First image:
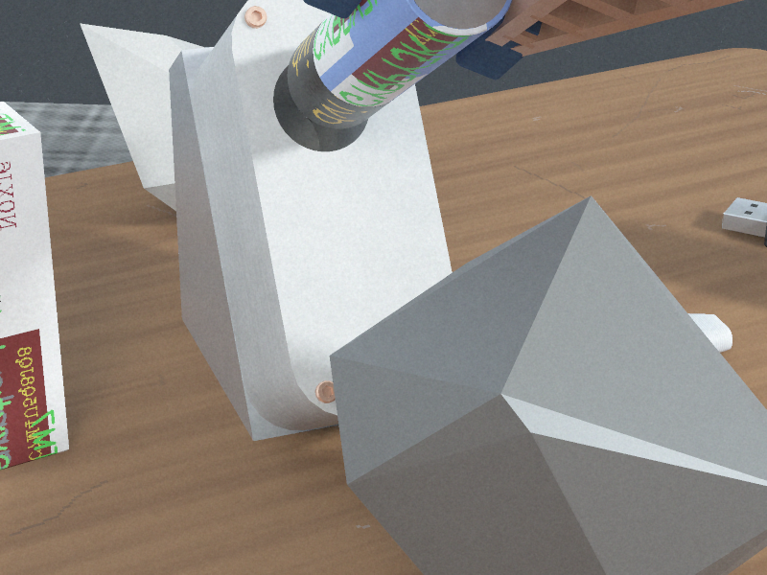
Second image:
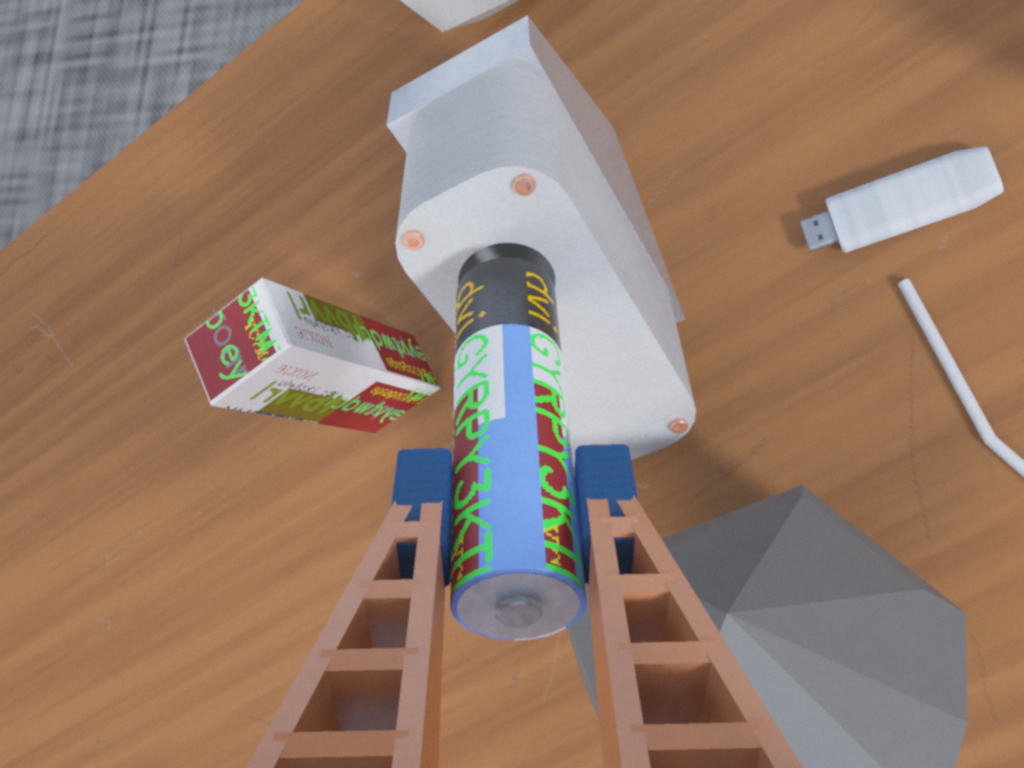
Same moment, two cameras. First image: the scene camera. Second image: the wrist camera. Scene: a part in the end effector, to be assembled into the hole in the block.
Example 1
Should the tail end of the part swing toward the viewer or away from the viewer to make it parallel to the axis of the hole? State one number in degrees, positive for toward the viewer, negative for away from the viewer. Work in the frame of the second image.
1
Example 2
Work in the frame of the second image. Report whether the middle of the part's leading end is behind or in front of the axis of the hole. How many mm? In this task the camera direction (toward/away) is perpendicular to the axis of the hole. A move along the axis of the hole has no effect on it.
in front, 2.5 mm
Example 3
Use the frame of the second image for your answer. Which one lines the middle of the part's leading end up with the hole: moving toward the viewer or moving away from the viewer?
away
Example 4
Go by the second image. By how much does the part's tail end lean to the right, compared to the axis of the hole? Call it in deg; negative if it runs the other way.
1
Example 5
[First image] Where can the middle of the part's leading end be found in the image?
[335, 80]
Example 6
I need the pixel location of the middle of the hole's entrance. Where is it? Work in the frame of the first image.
[322, 102]
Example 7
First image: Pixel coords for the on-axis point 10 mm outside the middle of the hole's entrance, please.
[336, 88]
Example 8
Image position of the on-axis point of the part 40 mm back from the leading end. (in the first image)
[404, 20]
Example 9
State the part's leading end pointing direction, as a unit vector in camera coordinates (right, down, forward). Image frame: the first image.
[-0.30, 0.12, 0.95]
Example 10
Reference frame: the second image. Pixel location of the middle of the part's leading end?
[505, 295]
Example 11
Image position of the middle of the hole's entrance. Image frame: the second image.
[506, 282]
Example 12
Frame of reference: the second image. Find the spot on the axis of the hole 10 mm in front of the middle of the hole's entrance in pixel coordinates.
[507, 316]
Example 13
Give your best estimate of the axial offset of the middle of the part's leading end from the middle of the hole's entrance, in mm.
7.1 mm
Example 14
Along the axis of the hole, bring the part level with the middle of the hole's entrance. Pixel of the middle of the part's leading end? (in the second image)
[505, 272]
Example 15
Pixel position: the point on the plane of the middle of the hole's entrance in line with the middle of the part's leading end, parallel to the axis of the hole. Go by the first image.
[324, 90]
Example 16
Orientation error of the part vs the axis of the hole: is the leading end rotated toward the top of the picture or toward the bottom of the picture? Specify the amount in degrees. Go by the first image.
up, 2 deg
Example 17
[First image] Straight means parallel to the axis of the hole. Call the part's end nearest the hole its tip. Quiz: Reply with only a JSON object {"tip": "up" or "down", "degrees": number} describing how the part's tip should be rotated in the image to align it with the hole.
{"tip": "down", "degrees": 2}
